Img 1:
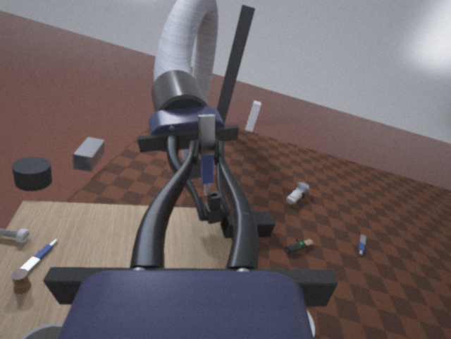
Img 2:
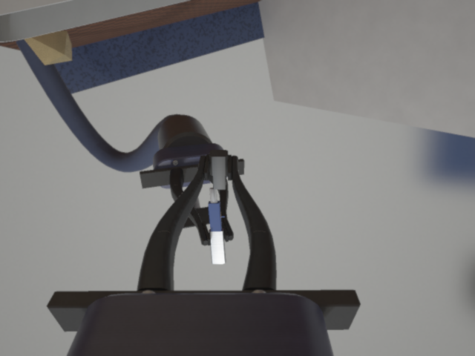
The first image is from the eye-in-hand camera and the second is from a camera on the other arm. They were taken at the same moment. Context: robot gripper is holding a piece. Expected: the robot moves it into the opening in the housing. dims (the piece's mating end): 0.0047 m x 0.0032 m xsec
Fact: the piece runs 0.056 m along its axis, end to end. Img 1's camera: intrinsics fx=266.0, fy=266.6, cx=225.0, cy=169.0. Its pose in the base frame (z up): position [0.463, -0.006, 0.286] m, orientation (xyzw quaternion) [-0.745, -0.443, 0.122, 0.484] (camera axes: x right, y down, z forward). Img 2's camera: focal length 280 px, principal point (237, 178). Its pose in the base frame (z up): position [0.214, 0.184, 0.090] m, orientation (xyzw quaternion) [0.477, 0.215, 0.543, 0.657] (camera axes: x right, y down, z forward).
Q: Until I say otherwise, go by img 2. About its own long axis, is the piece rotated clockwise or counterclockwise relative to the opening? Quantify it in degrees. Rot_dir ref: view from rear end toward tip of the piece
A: Can't tell exactly from this view: probably between 12 degrees clockwise and 39 degrees counterclockwise. I'd look again from closer, or from another side.
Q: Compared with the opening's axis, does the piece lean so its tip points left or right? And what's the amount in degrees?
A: 2 degrees left
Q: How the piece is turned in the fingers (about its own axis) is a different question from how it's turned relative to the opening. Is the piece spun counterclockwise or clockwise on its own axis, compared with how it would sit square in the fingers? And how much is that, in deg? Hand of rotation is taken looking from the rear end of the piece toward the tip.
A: Unclear from this view: somewhere between 17 degrees clockwise and 35 degrees counterclockwise. I'd look again from closer, or from another side.
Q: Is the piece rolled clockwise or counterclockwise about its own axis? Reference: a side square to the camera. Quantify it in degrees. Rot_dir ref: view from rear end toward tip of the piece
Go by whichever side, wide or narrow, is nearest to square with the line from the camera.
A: Hard to tell from this view: somewhere between 49 degrees clockwise and 14 degrees counterclockwise. A closer look or another angle would help.
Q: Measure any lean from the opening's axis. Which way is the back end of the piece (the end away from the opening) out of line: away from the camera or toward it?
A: Toward it
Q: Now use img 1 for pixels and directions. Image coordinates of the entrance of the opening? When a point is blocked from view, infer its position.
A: (214, 194)
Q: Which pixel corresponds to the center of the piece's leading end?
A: (207, 194)
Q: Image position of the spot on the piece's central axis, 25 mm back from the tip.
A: (207, 161)
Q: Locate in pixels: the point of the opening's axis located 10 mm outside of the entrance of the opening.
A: (214, 184)
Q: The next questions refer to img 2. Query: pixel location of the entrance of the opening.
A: (219, 186)
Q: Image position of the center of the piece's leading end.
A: (212, 188)
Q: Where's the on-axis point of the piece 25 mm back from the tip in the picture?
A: (215, 222)
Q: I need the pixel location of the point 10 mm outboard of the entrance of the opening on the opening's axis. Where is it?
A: (220, 199)
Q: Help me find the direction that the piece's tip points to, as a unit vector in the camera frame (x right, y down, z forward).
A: [-0.05, -0.95, -0.31]
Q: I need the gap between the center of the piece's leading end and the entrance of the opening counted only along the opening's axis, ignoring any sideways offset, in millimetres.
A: 0.5
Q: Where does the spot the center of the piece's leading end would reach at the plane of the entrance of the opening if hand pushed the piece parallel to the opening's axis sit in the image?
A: (212, 187)
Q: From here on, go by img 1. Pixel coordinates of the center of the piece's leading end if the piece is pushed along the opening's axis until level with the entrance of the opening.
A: (207, 194)
